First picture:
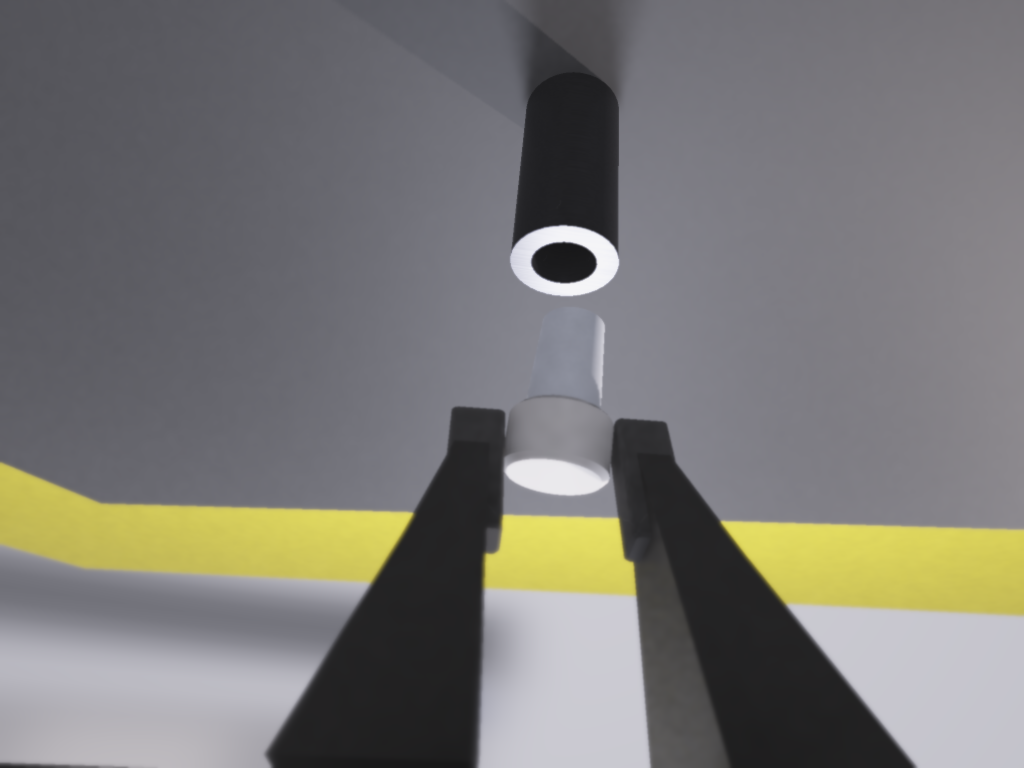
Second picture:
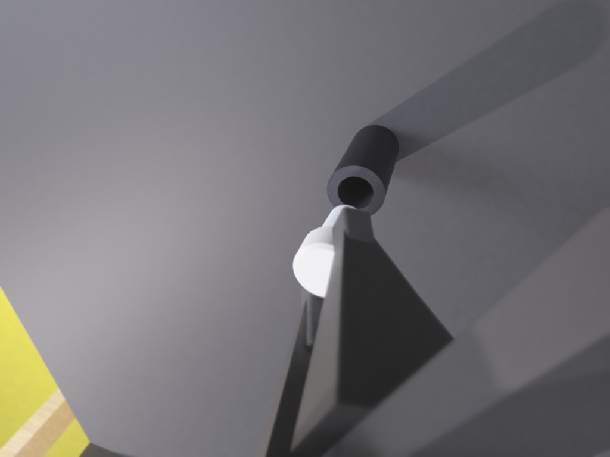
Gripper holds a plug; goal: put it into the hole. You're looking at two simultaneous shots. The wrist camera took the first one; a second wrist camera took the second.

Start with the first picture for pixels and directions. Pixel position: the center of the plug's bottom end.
x=573, y=325

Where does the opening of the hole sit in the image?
x=564, y=263

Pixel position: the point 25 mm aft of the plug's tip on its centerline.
x=556, y=459

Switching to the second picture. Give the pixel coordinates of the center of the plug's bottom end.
x=346, y=220

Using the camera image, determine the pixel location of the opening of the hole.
x=355, y=193

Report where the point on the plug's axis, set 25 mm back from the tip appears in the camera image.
x=327, y=266

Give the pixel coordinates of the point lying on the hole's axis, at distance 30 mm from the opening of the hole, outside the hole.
x=332, y=244

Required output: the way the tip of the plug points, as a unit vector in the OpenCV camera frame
[0.28, -0.49, 0.82]

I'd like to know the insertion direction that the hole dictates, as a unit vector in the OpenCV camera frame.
[0.30, -0.54, 0.78]

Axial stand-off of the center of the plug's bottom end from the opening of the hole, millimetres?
13.8 mm

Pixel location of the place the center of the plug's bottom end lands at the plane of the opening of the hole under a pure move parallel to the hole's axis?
x=355, y=199

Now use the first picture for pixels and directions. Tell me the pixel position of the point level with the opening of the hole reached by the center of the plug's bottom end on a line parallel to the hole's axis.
x=576, y=261

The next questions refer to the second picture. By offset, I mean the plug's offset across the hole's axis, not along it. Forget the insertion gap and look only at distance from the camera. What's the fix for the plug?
Move it toward the camera.

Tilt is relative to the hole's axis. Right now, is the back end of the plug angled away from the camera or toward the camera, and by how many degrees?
Toward the camera, 4.1 degrees

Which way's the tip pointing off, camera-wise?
Away from the camera.

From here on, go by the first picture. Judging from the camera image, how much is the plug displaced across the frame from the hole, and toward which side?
2.2 mm toward the right
